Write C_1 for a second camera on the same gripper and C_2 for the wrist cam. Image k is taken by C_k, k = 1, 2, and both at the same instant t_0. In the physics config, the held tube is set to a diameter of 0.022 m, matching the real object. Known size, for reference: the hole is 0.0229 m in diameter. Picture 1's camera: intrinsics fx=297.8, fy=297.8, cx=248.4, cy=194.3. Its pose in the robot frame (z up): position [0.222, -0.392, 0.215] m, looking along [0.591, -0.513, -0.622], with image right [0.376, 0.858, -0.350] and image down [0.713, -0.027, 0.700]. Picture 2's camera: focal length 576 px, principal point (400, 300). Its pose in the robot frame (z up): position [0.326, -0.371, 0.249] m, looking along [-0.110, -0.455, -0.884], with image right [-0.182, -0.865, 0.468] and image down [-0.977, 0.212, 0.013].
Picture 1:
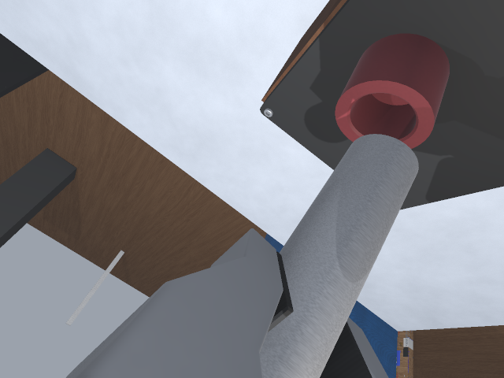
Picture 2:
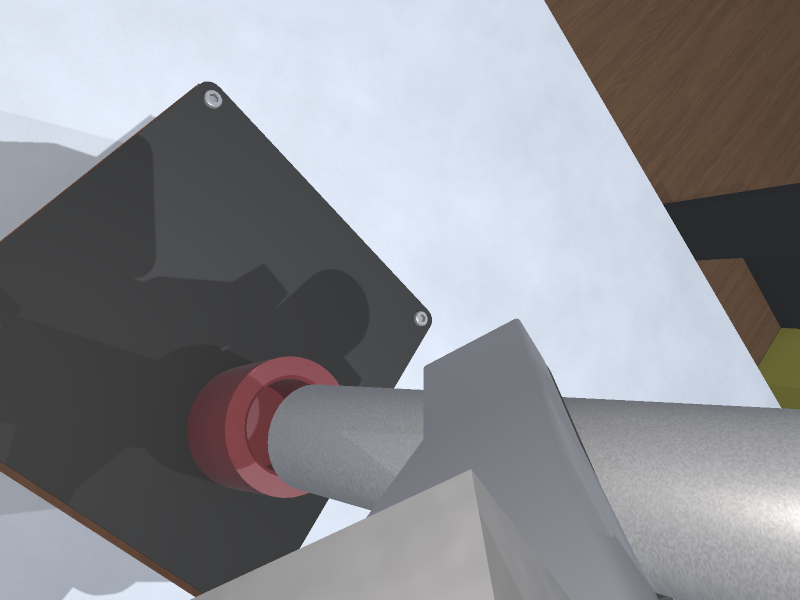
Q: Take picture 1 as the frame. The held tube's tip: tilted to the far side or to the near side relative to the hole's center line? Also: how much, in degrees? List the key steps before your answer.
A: If it were straight, the held tube would be seen about 51° from end-on
It's seen about 46° from end-on
Its back end leans 51 - 46 = 5° to the near side, so its tip points to the far side
So: 5° to the far side
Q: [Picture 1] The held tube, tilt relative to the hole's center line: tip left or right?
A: right
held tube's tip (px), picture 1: (381, 161)
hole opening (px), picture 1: (380, 120)
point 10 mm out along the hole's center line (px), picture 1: (372, 140)
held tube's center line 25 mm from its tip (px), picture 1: (348, 218)
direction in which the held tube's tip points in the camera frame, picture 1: [0.57, -0.70, 0.44]
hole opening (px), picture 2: (292, 425)
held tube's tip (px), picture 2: (313, 436)
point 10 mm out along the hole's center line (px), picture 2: (312, 424)
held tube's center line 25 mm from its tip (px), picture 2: (393, 449)
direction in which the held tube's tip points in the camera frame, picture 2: [-0.69, 0.08, 0.72]
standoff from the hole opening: 20.3 mm
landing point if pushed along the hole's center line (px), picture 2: (271, 436)
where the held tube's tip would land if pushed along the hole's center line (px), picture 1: (397, 118)
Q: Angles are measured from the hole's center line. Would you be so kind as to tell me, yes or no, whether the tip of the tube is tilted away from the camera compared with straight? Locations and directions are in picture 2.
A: No
